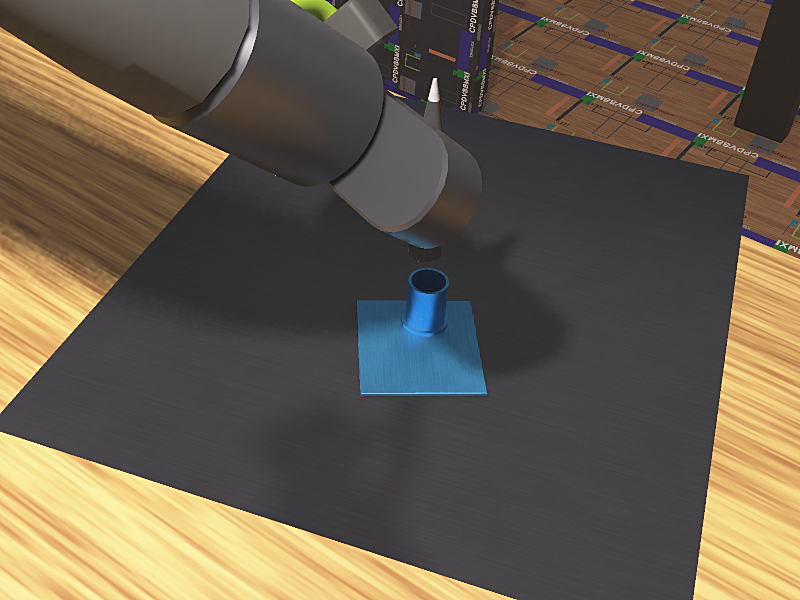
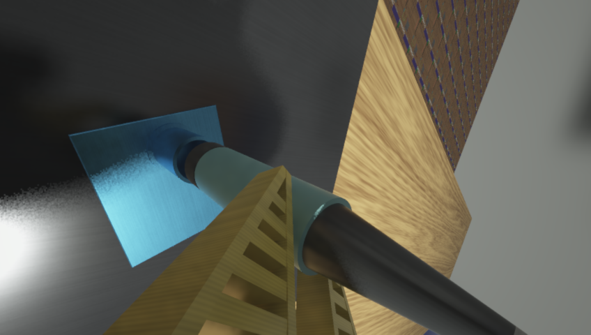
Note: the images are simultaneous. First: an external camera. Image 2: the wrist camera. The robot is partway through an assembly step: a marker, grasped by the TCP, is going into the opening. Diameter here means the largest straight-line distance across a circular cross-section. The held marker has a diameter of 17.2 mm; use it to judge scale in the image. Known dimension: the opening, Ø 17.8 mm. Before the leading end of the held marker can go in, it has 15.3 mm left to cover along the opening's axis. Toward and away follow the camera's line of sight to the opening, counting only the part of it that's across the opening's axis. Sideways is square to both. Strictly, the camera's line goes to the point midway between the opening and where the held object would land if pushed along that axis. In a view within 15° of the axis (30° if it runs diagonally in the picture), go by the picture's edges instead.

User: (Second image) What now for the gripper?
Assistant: Move the marker 4.3 mm farther from the camera. Then slide it straight in.
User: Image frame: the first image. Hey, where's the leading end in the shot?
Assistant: (425, 252)
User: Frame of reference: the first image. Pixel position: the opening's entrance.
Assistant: (428, 280)
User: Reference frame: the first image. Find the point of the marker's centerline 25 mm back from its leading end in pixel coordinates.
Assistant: (427, 212)
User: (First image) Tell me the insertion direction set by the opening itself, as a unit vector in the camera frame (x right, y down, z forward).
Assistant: [-0.06, 0.76, 0.65]
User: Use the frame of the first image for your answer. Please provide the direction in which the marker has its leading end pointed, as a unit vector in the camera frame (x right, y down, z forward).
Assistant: [-0.03, 0.75, 0.66]
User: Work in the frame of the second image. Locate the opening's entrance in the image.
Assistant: (198, 160)
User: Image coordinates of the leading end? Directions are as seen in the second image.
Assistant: (207, 164)
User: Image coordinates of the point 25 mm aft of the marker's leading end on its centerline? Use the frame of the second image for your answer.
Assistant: (244, 186)
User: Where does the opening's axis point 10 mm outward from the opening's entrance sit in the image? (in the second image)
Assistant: (209, 166)
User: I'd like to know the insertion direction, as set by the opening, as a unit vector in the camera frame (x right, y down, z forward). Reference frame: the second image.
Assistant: [-0.70, -0.25, 0.67]
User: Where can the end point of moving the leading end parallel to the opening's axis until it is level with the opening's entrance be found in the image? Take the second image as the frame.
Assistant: (190, 155)
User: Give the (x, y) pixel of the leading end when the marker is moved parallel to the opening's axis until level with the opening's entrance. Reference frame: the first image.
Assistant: (422, 276)
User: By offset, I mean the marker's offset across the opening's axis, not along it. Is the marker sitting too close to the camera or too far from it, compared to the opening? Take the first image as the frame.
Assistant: Too far
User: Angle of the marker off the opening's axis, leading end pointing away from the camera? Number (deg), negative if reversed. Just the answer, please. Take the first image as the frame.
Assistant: 0
